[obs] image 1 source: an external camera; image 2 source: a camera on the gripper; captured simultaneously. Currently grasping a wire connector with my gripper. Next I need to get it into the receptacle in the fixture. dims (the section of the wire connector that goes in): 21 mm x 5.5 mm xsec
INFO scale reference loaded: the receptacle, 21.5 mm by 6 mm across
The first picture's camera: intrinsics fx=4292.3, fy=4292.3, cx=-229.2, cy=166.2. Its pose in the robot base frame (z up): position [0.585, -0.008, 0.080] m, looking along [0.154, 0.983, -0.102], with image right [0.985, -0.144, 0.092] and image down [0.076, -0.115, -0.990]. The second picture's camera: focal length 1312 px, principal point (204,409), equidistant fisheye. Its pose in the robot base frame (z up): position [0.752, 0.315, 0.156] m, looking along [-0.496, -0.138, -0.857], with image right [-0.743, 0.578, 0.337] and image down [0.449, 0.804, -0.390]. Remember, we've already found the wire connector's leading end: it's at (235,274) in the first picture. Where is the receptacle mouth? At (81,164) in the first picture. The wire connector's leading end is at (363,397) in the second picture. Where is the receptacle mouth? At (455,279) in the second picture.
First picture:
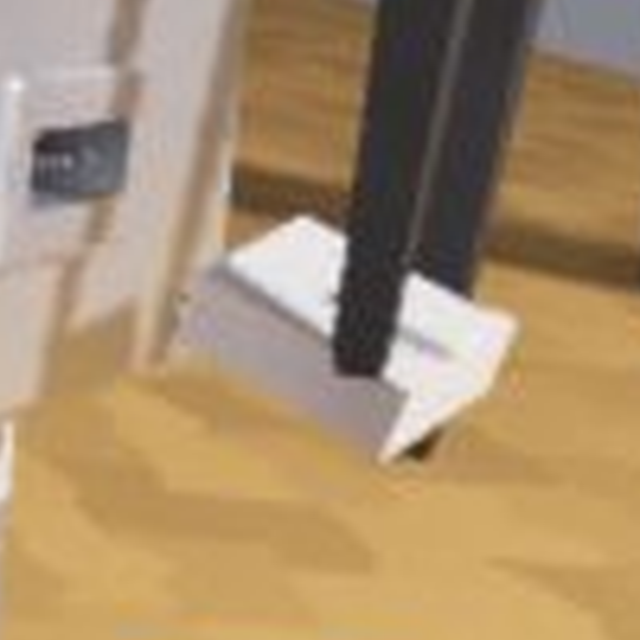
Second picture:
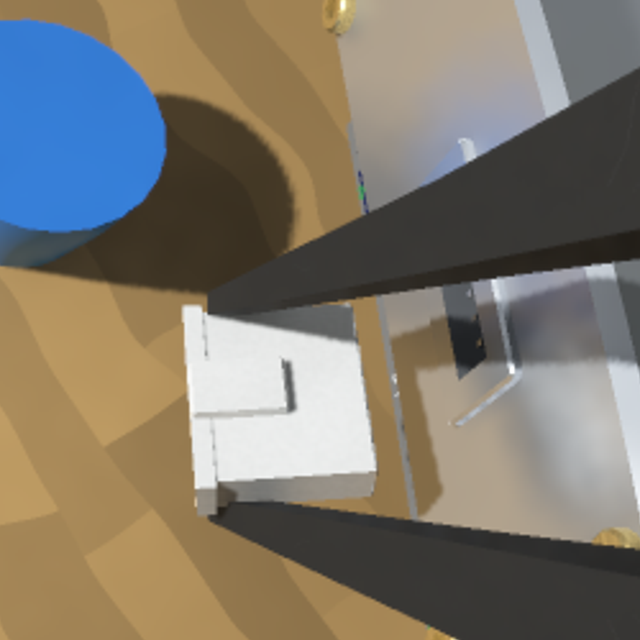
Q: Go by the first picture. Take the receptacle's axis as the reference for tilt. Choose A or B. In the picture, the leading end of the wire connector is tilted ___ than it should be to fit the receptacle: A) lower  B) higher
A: B
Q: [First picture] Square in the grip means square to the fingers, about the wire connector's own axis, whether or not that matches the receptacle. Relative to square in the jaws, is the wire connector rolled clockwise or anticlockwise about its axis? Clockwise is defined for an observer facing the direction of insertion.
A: anticlockwise
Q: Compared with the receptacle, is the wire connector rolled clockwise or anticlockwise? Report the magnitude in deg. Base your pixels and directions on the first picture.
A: anticlockwise, 9.0°
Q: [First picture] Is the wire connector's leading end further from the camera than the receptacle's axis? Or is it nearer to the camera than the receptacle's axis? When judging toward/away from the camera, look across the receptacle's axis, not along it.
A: further
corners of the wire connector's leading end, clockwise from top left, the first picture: (193,271), (301,215), (275,276), (166,336)
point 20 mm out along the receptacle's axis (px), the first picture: (342,199)
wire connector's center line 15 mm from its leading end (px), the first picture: (408,368)
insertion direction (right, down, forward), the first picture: [-0.91, -0.13, 0.39]
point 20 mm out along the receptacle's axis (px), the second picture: (287,261)
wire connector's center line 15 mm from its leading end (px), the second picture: (223,406)
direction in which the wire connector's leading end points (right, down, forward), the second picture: [1.00, -0.06, 0.03]
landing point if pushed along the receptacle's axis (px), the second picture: (437,402)
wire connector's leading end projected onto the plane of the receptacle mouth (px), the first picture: (120,257)
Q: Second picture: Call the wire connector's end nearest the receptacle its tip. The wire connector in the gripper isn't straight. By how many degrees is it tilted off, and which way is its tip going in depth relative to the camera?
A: 18.2°, tip toward the camera
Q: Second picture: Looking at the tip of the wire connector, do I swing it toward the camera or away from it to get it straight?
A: Away
